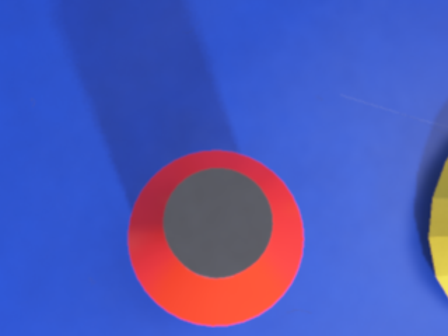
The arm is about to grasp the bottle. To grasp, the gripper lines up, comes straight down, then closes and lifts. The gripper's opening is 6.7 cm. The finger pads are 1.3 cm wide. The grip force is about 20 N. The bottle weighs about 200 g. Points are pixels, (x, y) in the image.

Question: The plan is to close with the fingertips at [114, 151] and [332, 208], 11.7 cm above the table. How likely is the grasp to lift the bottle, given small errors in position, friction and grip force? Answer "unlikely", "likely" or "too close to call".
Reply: unlikely
